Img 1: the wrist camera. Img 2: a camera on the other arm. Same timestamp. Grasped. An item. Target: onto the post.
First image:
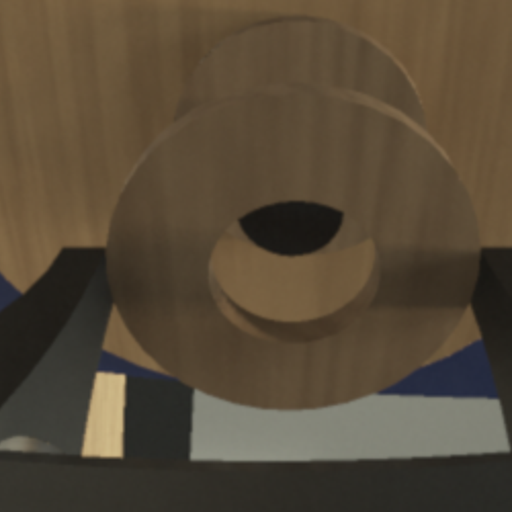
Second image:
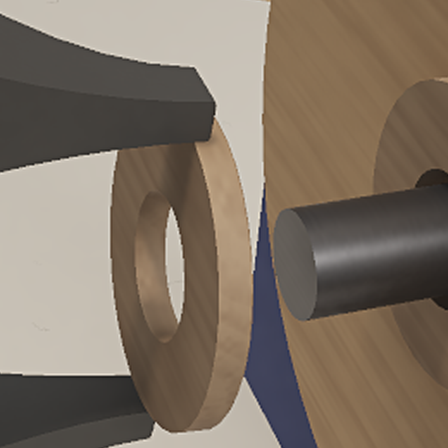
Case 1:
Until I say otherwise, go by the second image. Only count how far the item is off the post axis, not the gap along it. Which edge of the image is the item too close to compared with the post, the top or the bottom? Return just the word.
top
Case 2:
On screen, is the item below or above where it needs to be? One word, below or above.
above
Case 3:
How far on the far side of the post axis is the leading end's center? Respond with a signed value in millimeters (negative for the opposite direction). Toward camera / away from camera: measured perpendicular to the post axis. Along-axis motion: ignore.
0.5
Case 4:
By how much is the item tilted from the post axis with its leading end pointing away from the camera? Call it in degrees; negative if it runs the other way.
3
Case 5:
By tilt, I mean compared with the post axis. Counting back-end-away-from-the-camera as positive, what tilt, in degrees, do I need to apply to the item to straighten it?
3 degrees
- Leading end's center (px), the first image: (293, 256)
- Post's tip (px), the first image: (289, 211)
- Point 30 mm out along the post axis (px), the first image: (270, 335)
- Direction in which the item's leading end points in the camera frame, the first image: [0.00, -0.52, 0.85]
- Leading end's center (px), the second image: (189, 264)
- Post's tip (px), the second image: (294, 265)
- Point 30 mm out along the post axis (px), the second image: (101, 297)
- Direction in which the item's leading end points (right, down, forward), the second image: [0.94, -0.10, 0.33]
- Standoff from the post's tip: 15.9 mm
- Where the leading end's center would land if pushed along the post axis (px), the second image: (290, 247)
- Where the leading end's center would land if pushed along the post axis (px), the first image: (300, 200)
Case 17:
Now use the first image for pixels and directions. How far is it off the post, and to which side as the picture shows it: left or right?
1.5 mm to the right
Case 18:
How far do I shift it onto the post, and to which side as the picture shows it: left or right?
1.5 mm to the left
